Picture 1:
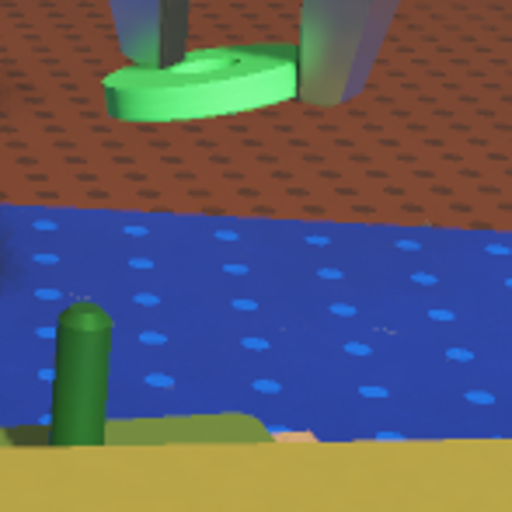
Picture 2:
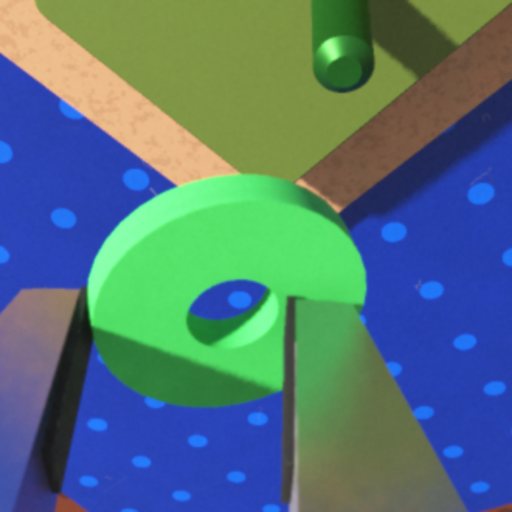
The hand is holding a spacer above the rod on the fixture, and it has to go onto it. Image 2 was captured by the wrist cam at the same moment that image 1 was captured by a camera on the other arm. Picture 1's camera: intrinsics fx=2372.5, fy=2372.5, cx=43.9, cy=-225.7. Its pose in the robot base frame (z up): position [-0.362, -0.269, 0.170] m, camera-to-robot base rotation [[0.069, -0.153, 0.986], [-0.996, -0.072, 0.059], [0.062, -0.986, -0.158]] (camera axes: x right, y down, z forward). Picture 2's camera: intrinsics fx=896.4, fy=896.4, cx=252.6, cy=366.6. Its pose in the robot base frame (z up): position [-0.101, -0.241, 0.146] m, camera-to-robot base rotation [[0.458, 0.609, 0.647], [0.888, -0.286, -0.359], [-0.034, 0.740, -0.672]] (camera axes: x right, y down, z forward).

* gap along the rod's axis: 31.6 mm
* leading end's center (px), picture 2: (223, 286)
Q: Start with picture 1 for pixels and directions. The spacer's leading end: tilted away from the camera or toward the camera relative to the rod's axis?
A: toward
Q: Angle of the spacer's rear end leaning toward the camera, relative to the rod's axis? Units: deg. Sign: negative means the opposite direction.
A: -7
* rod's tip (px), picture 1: (85, 307)
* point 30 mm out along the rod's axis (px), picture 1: (99, 101)
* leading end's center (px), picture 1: (210, 97)
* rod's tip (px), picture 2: (344, 72)
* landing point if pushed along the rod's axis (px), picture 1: (193, 316)
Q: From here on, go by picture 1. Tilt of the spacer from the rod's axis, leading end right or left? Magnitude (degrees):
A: right, 13°
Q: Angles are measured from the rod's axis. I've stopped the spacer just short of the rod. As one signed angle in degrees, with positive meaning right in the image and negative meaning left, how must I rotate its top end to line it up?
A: 13°
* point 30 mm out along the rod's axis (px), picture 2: (354, 225)
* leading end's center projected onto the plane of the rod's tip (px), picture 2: (237, 121)
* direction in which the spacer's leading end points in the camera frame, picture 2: [-0.22, -0.72, 0.66]
